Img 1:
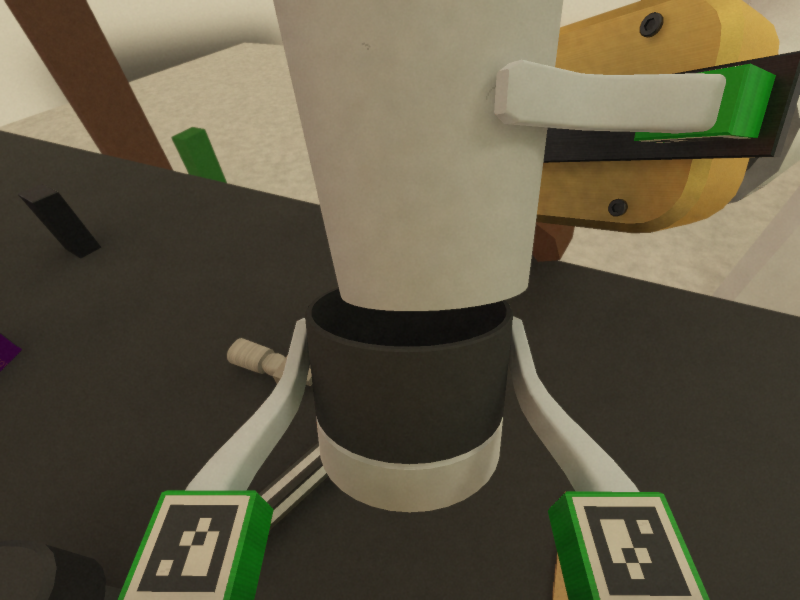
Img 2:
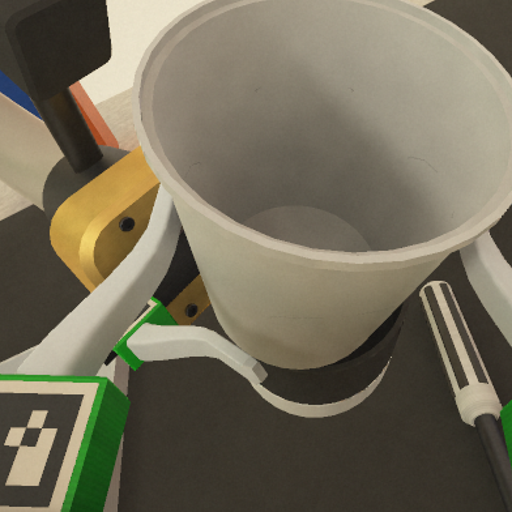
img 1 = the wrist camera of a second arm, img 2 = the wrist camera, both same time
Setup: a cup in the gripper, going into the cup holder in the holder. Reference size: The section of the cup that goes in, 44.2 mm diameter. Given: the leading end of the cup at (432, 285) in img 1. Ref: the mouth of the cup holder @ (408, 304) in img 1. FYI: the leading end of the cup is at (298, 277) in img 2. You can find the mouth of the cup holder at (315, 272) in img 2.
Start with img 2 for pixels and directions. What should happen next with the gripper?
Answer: Tilt the cup's back end 6 degrees left, pivoting on its leading end. Shift the cup 4.5 mm right and 3.8 mm away from the camera. Then push it straight in.
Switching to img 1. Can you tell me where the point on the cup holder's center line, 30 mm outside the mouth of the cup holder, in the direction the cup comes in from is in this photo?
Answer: (407, 177)
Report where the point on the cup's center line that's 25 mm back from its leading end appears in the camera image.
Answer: (426, 177)
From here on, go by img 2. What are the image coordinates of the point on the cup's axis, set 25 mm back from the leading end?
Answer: (309, 224)
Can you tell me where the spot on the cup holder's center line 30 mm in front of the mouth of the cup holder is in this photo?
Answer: (316, 208)
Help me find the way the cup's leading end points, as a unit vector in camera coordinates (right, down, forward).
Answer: [-0.12, 0.66, 0.74]
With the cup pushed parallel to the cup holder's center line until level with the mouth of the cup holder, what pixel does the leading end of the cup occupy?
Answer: (298, 286)
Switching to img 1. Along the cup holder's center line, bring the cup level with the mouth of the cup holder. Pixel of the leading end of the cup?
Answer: (431, 305)
